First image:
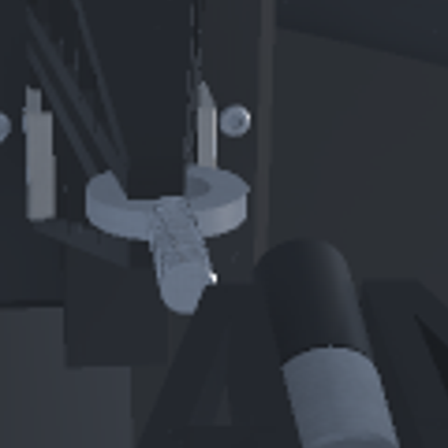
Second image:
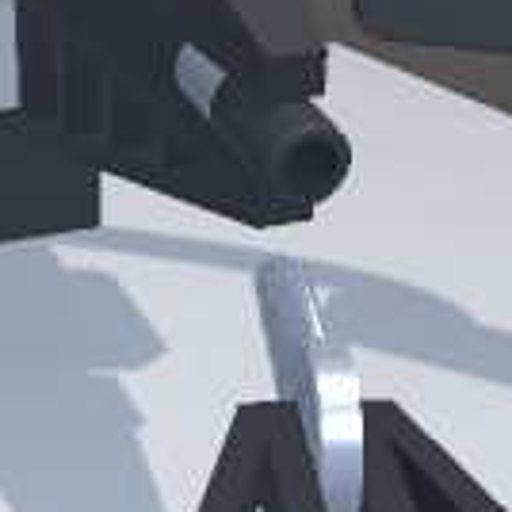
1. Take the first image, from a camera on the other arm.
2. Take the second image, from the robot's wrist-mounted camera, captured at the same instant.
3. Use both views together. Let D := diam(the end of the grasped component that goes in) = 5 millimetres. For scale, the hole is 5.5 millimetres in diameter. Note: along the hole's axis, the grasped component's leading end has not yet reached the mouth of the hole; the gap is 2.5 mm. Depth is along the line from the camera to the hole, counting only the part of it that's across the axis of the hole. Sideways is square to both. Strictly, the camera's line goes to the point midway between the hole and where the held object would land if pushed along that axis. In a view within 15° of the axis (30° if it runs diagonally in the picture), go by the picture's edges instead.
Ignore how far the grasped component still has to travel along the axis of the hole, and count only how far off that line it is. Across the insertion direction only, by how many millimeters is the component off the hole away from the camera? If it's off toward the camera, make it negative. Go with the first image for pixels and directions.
+1.2 mm
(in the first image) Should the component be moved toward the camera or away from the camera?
toward the camera
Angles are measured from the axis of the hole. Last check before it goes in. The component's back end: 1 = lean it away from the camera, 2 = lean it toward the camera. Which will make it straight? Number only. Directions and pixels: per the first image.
2
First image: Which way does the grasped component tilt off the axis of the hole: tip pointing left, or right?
right
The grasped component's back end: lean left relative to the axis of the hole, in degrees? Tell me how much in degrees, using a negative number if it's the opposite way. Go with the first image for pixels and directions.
3
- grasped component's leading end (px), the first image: [188, 288]
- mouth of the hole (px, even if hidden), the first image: [299, 275]
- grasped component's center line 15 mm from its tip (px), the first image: [174, 230]
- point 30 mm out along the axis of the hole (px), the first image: [257, 97]
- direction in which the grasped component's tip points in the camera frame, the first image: [0.01, 0.38, -0.92]
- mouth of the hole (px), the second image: [310, 168]
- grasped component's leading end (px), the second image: [281, 277]
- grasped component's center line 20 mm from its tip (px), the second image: [313, 413]
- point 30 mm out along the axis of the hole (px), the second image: [479, 356]
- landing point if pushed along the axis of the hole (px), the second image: [270, 263]
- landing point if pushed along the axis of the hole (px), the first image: [190, 306]
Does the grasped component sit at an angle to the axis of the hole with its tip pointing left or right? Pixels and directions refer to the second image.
right
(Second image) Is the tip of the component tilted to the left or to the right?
The tip is tilted to the right.
